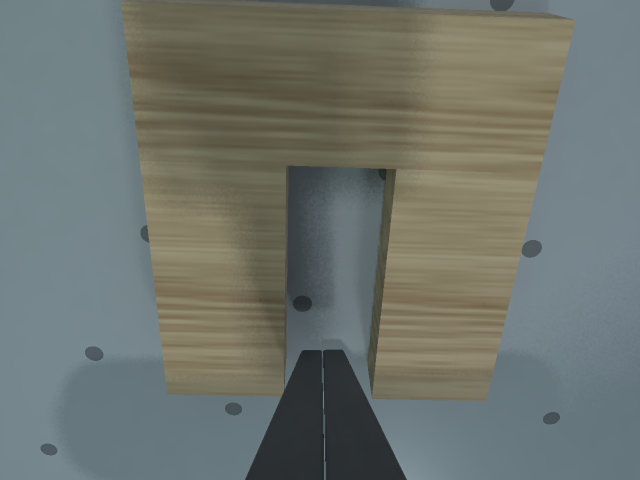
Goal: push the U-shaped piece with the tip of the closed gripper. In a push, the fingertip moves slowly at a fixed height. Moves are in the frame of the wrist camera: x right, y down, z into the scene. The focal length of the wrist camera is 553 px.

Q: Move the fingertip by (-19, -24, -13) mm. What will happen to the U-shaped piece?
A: It slides, and turns clockwise by about 20° (seen from above).

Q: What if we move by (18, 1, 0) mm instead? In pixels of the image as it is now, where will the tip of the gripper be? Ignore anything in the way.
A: (395, 361)
